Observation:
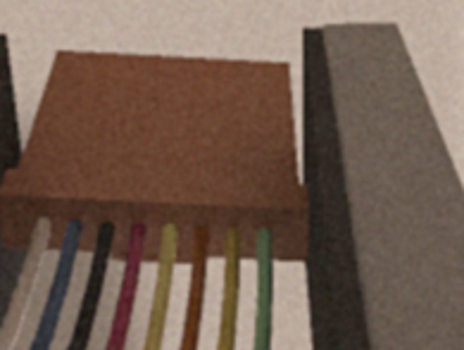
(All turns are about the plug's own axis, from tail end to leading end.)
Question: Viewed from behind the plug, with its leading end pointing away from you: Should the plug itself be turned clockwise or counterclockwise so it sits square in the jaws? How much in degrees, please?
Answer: 5° counterclockwise

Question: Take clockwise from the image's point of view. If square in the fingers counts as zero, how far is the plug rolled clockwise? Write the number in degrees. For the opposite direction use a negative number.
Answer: +5

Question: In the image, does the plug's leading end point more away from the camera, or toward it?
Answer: Away
